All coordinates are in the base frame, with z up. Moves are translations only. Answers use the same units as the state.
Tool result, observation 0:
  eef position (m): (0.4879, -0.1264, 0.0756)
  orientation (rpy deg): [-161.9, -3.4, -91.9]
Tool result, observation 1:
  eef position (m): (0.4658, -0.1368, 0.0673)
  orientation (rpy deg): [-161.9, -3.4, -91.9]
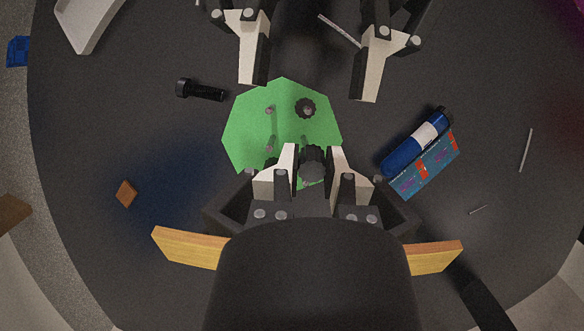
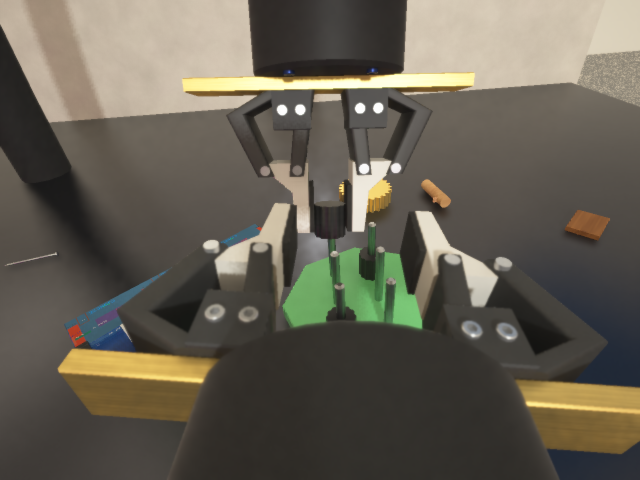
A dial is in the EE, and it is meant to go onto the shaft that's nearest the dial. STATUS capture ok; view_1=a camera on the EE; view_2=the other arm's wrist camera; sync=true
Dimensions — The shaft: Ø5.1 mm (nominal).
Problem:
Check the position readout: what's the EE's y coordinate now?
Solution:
-0.1368 m
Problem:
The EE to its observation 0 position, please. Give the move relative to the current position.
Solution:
(0.0221, 0.0104, 0.0083)
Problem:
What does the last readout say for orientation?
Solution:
[-161.9, -3.4, -91.9]
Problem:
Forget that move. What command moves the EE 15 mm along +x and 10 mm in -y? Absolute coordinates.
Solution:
(0.4808, -0.1468, 0.0673)
